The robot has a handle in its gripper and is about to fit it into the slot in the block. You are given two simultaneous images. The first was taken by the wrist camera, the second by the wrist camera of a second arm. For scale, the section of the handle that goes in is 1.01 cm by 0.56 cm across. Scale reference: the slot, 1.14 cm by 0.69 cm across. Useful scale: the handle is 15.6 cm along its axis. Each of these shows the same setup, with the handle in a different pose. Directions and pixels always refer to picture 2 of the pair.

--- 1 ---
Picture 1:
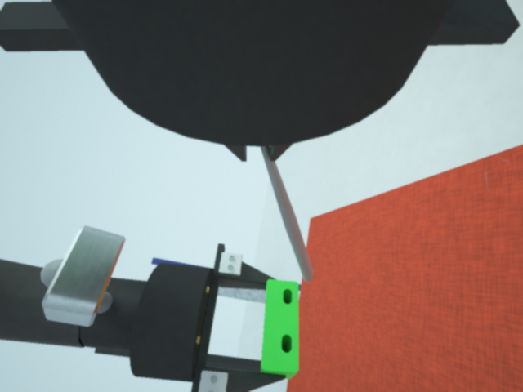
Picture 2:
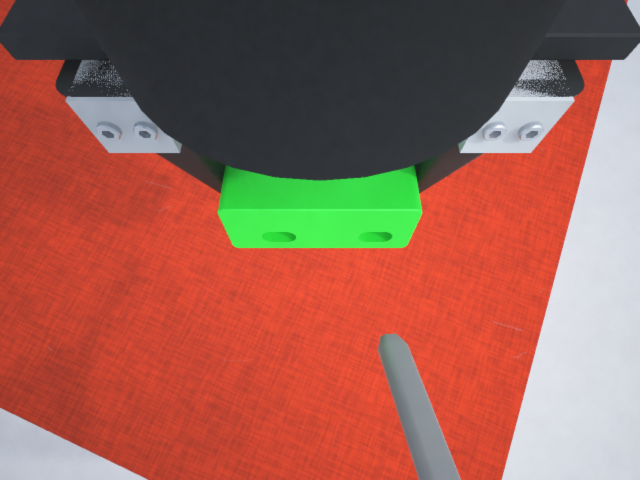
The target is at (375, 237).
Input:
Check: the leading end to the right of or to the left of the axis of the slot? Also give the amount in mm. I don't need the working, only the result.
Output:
1 mm right
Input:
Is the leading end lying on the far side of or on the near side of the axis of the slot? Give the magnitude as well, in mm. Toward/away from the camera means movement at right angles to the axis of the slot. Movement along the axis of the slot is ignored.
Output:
12 mm to the far side
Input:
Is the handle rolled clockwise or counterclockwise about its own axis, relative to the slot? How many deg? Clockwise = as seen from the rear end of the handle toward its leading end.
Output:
13° clockwise
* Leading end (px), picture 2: (388, 336)
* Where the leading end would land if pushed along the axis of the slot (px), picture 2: (381, 253)
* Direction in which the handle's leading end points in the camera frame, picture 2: [-0.17, -0.67, 0.72]

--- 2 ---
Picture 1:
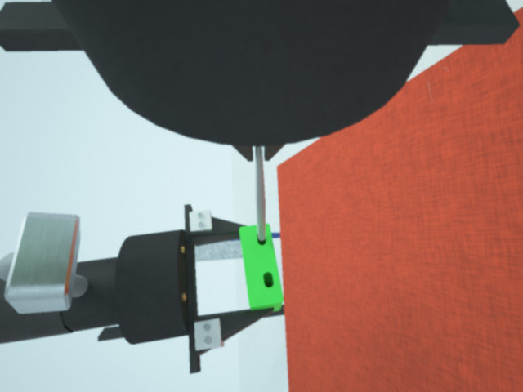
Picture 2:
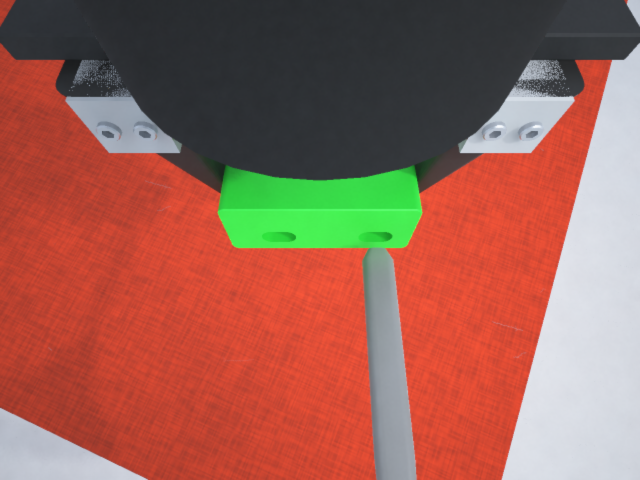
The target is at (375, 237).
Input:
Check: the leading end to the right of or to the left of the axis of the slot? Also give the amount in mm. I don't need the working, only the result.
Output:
0 mm
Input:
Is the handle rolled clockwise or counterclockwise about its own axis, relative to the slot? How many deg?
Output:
0°
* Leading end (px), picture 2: (376, 250)
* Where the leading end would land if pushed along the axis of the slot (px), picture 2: (375, 237)
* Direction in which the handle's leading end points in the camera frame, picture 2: [0.00, -0.88, 0.48]

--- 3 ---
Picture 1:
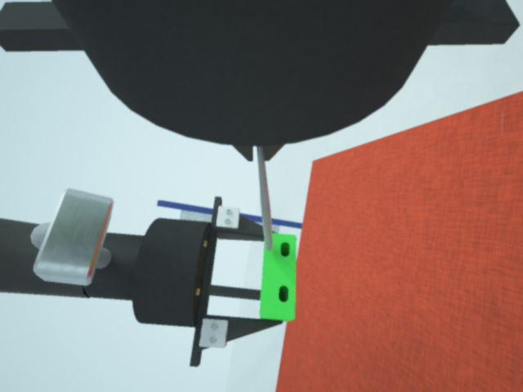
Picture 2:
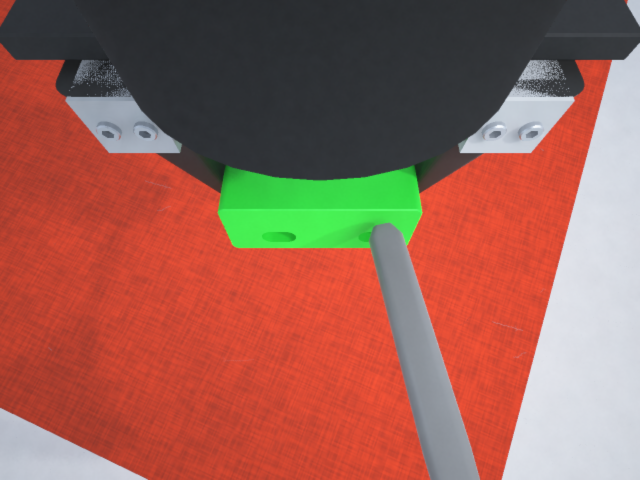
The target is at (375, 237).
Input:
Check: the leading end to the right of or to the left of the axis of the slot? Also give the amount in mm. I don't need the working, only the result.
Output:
2 mm right
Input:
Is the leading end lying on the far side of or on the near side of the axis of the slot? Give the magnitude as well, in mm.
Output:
12 mm to the near side
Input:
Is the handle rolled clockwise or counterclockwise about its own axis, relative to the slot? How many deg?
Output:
9° counterclockwise
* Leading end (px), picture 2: (382, 226)
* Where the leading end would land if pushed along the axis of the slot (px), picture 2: (381, 217)
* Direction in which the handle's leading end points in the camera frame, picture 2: [-0.14, -0.84, 0.53]
